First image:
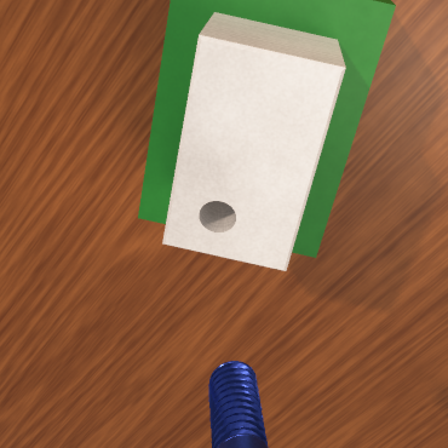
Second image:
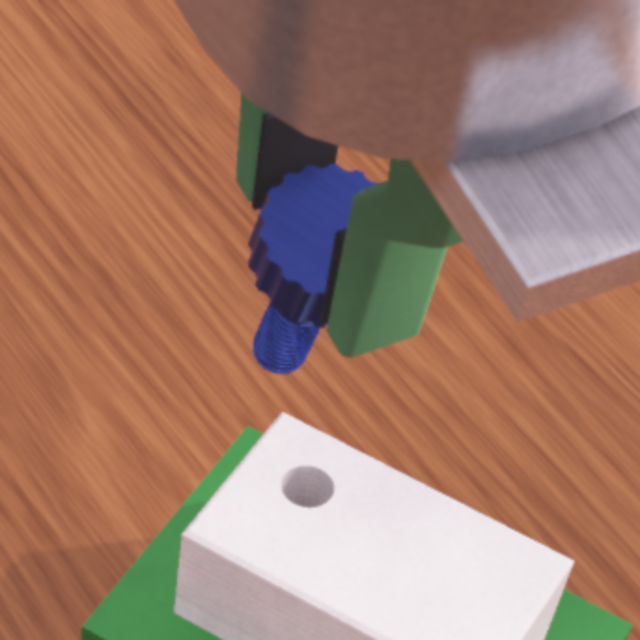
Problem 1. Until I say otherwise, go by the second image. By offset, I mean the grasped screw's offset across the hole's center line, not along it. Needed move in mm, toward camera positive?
-6.1 mm

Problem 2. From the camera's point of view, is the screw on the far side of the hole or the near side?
The near side

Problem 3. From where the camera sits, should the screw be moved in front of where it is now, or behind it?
behind

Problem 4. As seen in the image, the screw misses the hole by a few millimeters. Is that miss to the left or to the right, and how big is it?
To the left, 7.5 mm

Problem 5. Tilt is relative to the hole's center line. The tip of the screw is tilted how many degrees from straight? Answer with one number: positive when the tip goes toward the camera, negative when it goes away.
-13.7°

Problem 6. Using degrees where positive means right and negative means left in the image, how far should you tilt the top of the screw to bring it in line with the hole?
-8.6°

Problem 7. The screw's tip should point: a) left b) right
b

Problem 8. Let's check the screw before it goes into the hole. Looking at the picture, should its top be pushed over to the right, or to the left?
Left
